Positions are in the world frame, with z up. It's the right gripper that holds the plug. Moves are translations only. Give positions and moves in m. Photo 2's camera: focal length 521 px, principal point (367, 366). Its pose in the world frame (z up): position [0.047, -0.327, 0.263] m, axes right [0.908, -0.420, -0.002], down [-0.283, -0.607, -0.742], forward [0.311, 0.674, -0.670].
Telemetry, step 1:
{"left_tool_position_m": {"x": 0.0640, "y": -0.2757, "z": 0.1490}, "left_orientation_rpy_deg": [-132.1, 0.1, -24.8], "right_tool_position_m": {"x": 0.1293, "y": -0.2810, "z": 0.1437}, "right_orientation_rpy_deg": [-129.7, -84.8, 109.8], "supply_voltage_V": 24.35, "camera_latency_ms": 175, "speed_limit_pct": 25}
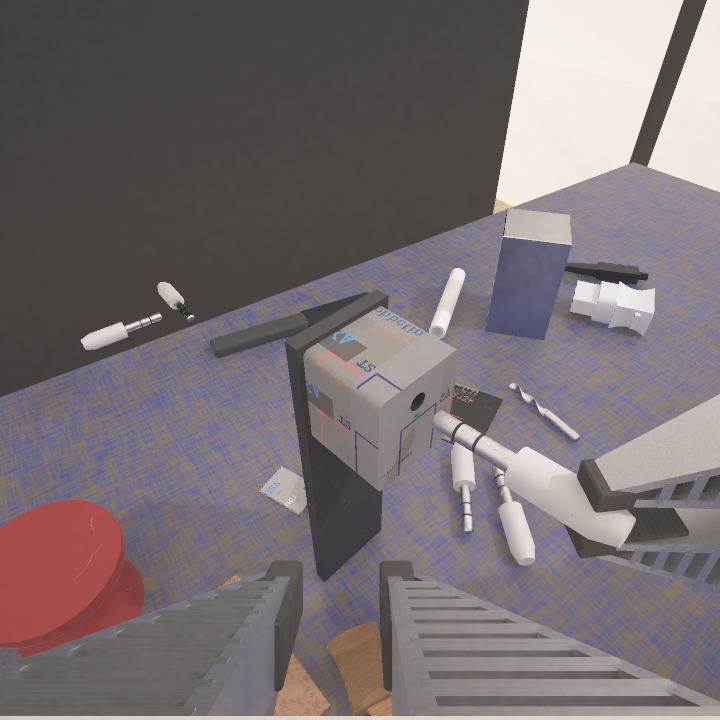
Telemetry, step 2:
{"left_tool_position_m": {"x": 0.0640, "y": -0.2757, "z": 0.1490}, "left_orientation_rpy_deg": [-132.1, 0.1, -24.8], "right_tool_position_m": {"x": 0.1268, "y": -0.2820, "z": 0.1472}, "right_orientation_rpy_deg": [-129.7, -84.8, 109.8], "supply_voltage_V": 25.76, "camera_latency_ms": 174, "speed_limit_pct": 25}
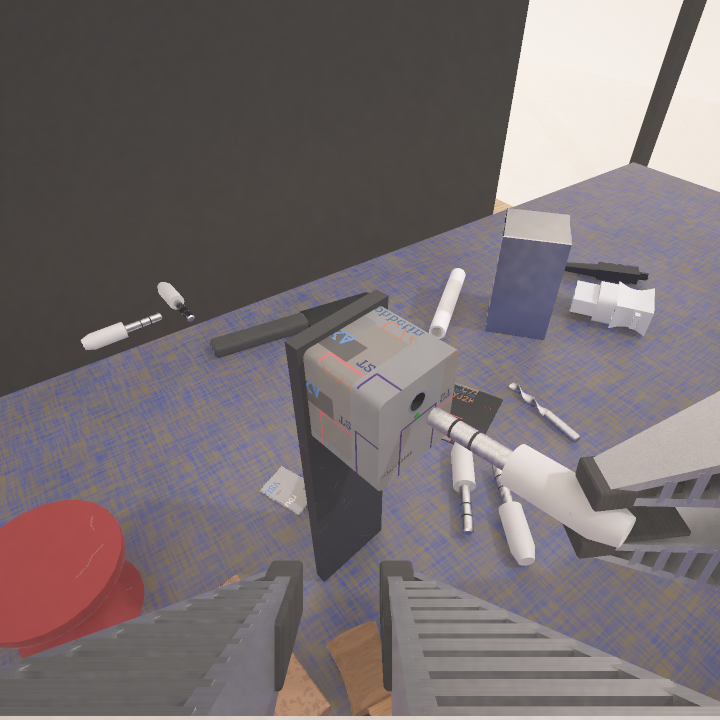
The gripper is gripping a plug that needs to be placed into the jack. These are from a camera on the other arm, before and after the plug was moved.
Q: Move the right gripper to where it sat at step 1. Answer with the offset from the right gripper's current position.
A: {"x": 0.0025, "y": 0.0010, "z": -0.0035}
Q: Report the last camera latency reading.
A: 174 ms
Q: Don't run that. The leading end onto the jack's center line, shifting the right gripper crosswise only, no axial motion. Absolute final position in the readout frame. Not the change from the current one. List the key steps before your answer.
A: Now at {"x": 0.1268, "y": -0.2820, "z": 0.1472}
Move by {"x": 0.0000, "y": 0.0000, "z": 0.0018}
x: 0.1268 + 0.0000 = 0.1268
y: -0.2820 + 0.0000 = -0.2820
z: 0.1472 + 0.0018 = 0.1490
Answer: {"x": 0.1268, "y": -0.2820, "z": 0.1490}
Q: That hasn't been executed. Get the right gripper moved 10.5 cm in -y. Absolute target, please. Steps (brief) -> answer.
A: Now at {"x": 0.1268, "y": -0.2820, "z": 0.1472}
Move by {"x": 0.0000, "y": -0.1050, "z": 0.0000}
x: 0.1268 + 0.0000 = 0.1268
y: -0.2820 - 0.1050 = -0.3870
z: 0.1472 + 0.0000 = 0.1472
Answer: {"x": 0.1268, "y": -0.3870, "z": 0.1472}
